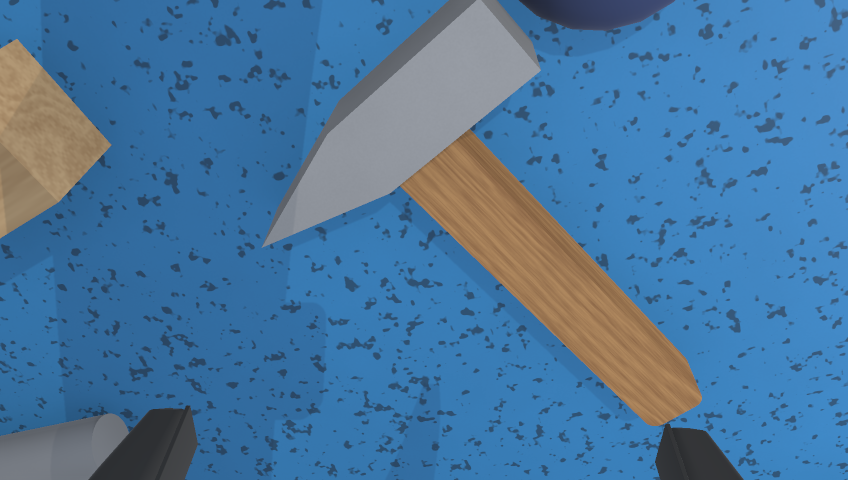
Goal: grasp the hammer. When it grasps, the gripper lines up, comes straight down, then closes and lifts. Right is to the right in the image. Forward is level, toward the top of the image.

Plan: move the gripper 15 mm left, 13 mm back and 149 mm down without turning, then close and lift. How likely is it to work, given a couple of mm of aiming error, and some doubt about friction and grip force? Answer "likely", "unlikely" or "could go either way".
could go either way

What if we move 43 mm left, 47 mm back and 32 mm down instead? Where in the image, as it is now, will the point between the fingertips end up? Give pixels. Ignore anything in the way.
(239, 469)
